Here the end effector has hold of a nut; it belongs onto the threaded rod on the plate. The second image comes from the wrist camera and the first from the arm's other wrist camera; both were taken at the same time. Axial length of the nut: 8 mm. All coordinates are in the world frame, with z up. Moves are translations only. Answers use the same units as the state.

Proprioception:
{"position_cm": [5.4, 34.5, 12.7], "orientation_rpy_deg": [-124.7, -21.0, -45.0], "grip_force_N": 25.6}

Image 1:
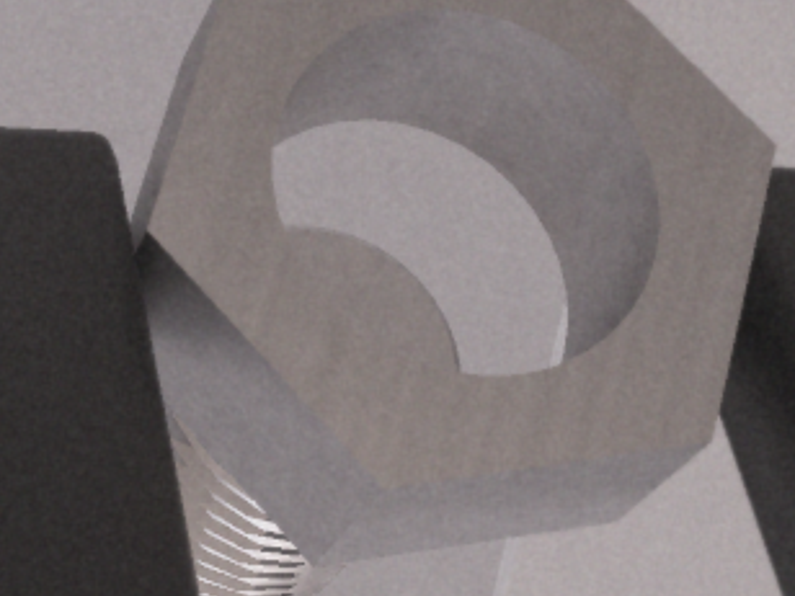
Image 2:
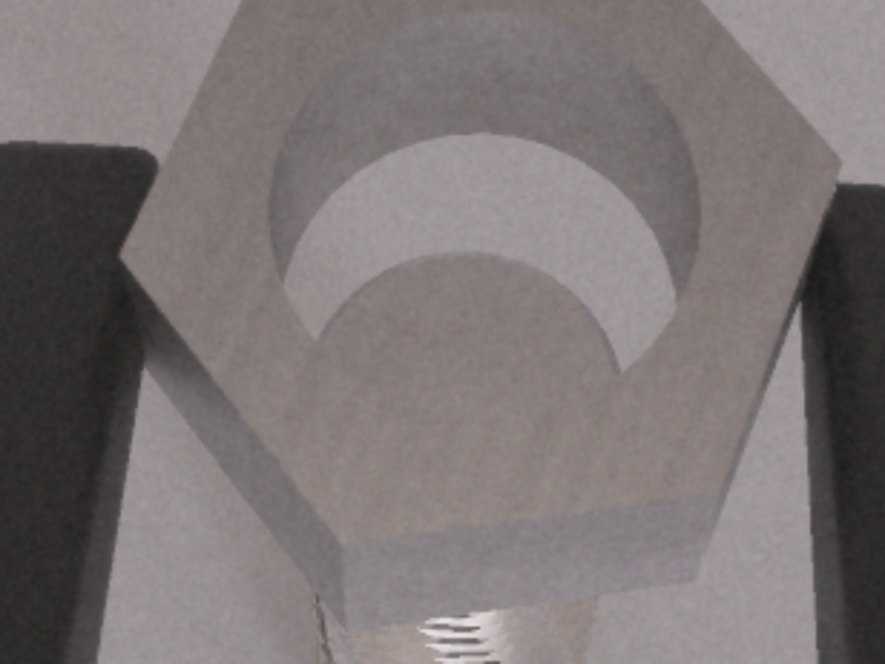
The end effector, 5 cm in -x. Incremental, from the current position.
[-5.0, 0.0, 0.0]
